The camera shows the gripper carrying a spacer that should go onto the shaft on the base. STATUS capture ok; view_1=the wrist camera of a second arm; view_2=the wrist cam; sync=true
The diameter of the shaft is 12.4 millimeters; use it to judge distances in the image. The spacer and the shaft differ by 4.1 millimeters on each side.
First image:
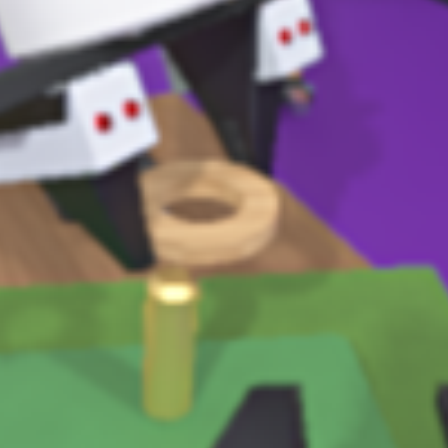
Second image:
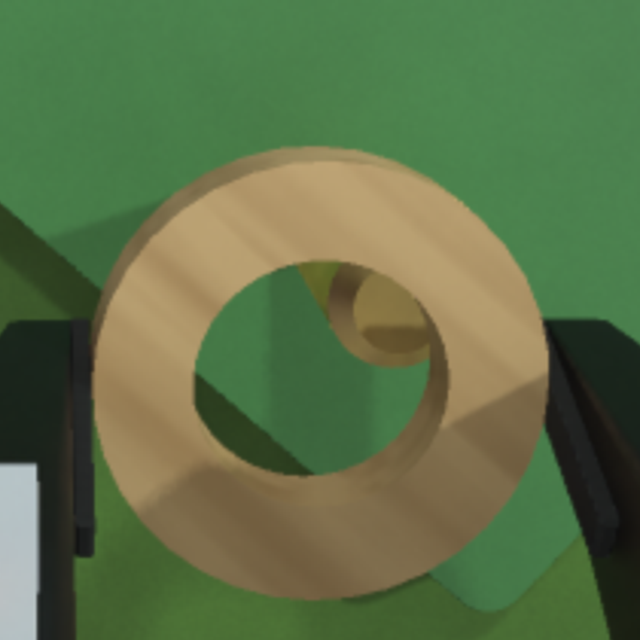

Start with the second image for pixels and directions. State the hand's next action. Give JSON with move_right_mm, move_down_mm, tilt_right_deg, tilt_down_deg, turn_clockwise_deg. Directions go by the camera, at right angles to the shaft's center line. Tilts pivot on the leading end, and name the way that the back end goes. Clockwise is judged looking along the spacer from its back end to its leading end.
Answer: {"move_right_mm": 10.1, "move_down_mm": -1.0, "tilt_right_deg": -2, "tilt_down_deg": -2, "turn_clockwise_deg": 0}
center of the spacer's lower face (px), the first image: [200, 219]
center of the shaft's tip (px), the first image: [173, 276]
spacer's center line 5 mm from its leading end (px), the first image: [201, 201]
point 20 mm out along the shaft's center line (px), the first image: [177, 206]
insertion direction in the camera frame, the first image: [-0.06, 0.85, 0.52]
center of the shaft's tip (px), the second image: [399, 309]
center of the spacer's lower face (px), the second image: [307, 359]
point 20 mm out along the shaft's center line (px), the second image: [457, 386]
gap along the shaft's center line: 11.1 mm
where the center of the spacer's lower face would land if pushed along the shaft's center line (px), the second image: [287, 318]
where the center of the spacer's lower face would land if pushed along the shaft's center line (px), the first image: [197, 257]
